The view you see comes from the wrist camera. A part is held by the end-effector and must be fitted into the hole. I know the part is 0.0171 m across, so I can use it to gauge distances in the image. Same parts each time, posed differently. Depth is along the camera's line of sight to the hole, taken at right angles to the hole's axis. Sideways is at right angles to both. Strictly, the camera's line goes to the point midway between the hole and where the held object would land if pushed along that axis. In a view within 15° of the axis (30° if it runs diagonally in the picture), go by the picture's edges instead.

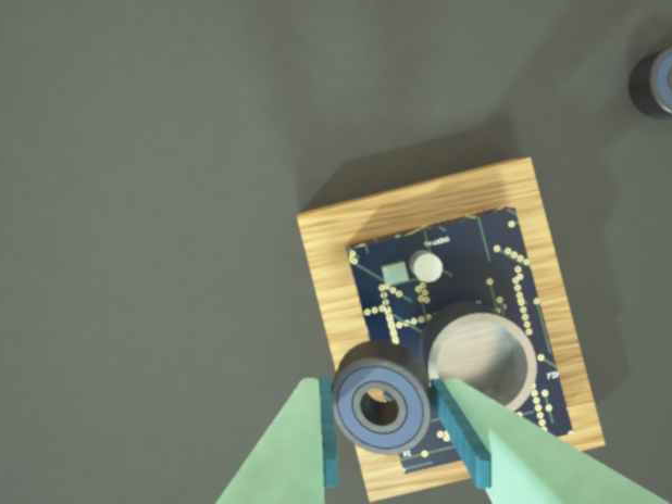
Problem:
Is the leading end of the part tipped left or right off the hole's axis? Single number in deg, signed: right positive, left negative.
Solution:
13
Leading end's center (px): (381, 384)
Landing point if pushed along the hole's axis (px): (378, 373)
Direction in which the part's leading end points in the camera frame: [0.24, -0.07, 0.97]

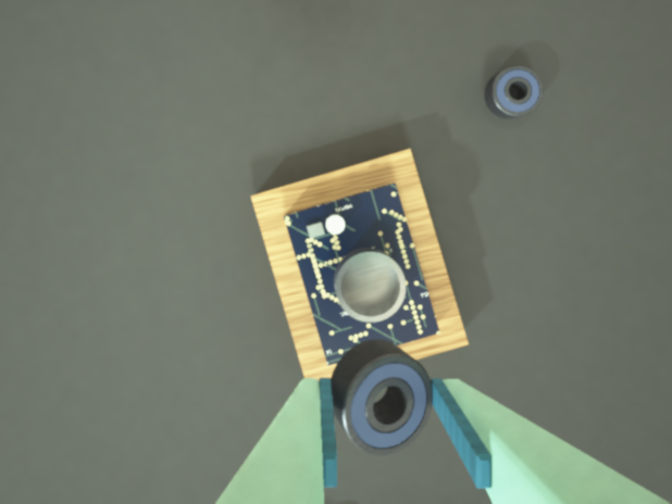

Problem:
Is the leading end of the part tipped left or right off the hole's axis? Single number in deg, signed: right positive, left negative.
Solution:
-17

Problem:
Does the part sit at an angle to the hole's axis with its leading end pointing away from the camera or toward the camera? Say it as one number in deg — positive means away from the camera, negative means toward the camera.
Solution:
-7

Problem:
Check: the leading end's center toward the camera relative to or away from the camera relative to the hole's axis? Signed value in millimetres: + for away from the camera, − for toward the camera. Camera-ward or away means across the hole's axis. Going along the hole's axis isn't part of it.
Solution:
3.3
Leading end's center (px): (371, 385)
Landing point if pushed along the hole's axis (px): (349, 307)
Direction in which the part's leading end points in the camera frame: [-0.31, 0.00, 0.95]

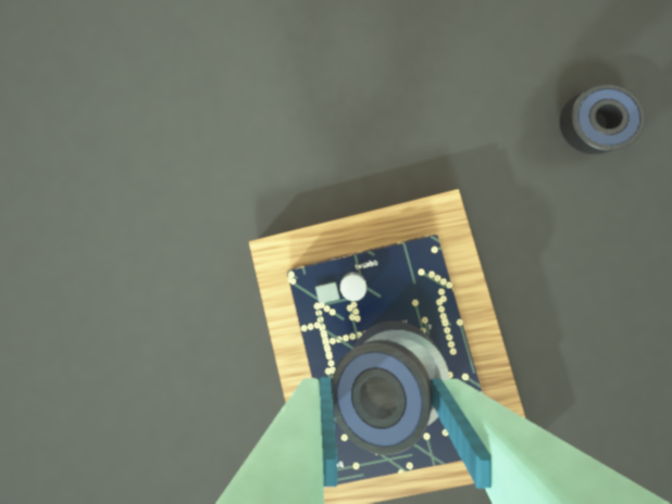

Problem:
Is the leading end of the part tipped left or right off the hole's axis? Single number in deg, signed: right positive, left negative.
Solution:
10

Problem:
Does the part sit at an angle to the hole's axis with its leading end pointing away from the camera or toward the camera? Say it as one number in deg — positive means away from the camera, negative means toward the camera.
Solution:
13

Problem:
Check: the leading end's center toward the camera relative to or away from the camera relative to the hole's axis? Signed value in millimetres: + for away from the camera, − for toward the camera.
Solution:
-3.7
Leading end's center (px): (384, 389)
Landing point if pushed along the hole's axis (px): (380, 365)
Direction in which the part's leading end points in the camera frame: [0.32, 0.26, 0.91]

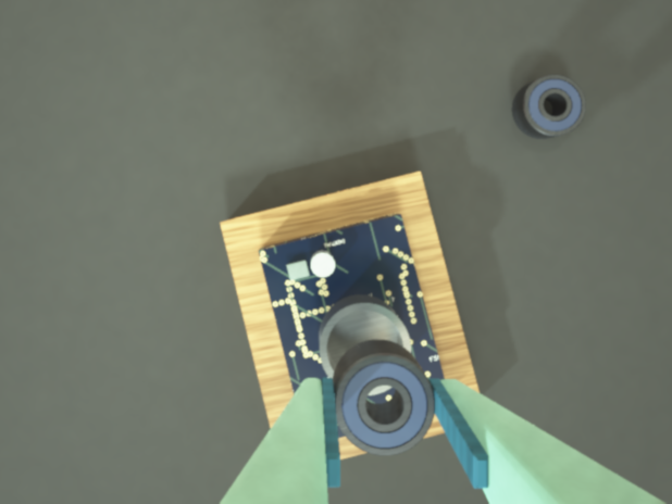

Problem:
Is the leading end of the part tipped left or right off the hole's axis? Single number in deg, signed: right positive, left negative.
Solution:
0

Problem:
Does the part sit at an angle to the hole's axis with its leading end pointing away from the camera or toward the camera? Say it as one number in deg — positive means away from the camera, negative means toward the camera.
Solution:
0

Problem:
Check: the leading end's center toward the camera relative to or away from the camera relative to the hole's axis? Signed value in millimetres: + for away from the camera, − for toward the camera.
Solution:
0.0
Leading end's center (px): (378, 385)
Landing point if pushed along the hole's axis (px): (365, 348)
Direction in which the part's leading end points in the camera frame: [0.00, 0.03, 1.00]

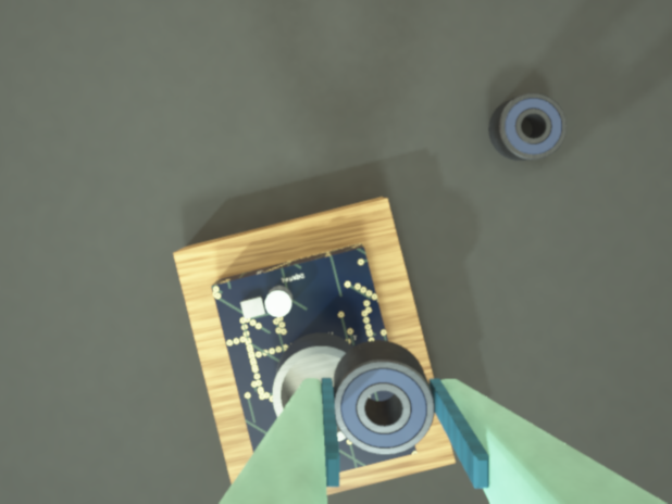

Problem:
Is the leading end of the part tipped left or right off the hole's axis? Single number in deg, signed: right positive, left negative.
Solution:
4

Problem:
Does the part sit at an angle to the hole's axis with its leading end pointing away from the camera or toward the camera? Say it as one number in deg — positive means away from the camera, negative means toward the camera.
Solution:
-6

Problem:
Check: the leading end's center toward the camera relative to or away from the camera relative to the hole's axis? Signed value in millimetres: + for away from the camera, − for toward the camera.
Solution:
-6.4
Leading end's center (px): (379, 384)
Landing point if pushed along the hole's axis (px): (370, 356)
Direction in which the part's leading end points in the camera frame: [0.06, -0.10, 0.99]

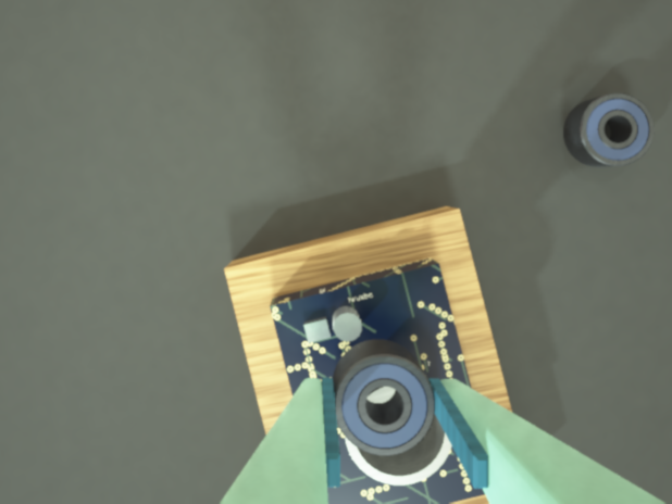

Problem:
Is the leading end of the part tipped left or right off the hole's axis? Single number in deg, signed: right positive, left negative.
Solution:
0

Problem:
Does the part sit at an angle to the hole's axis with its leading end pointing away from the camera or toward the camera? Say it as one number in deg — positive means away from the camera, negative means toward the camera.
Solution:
0

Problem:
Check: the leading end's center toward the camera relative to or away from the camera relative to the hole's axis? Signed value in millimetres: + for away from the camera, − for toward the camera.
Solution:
-10.9
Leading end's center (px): (378, 385)
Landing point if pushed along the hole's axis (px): (375, 377)
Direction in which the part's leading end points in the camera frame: [0.01, 0.01, 1.00]
